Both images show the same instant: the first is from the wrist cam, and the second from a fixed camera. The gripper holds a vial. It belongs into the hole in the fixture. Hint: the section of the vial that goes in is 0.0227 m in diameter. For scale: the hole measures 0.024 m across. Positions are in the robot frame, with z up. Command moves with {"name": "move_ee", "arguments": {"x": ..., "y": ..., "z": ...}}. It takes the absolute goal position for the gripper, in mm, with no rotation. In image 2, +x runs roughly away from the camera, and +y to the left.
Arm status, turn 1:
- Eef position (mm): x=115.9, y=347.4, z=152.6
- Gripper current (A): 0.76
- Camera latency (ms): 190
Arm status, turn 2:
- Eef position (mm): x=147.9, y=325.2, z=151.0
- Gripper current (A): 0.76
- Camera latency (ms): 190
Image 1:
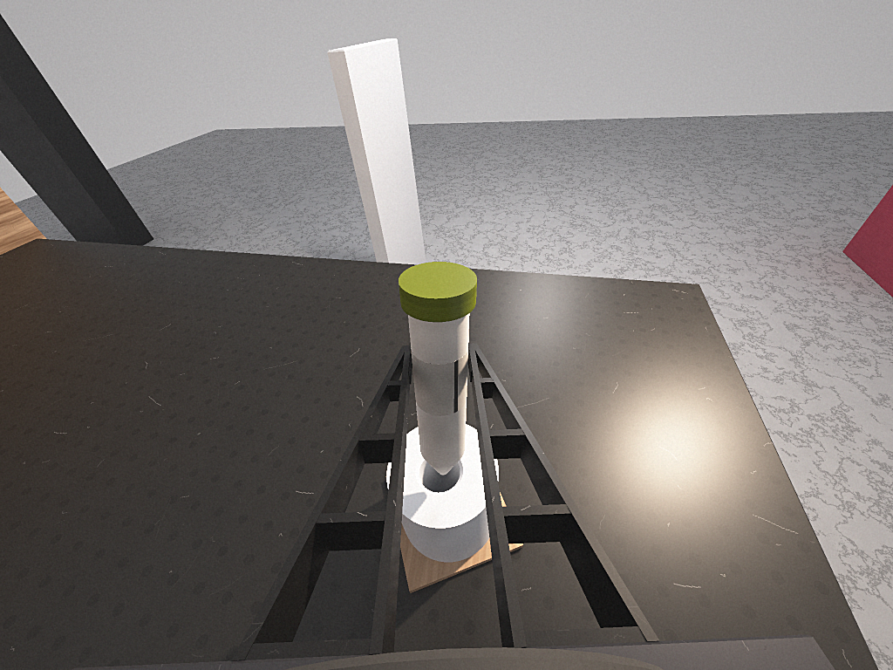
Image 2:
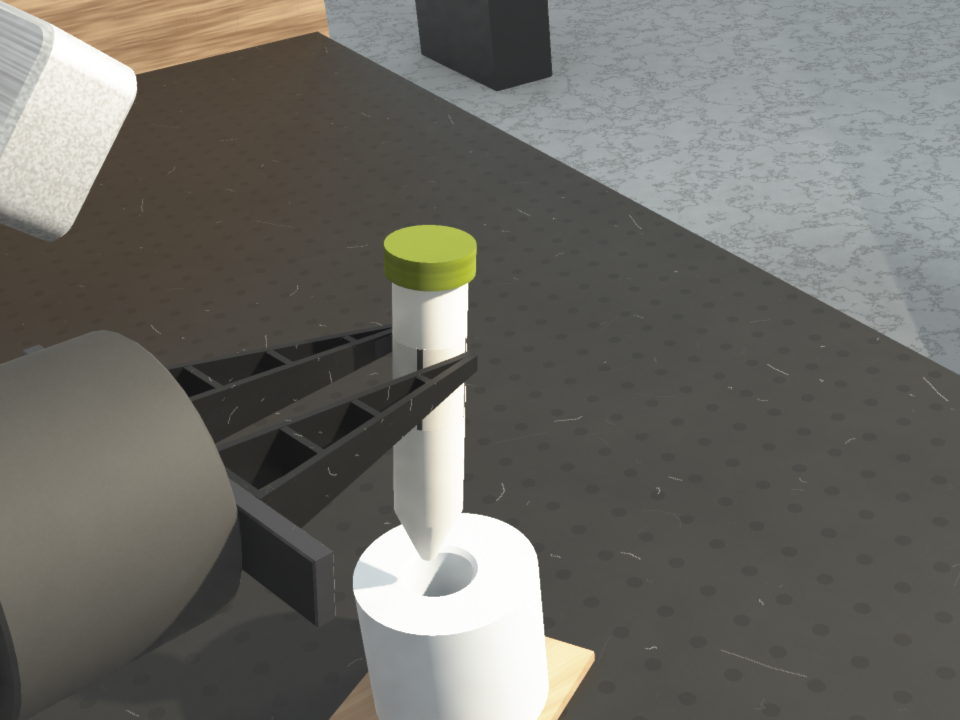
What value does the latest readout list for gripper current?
0.76 A
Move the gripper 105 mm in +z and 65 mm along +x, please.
{"name": "move_ee", "arguments": {"x": 212.9, "y": 325.2, "z": 256.0}}
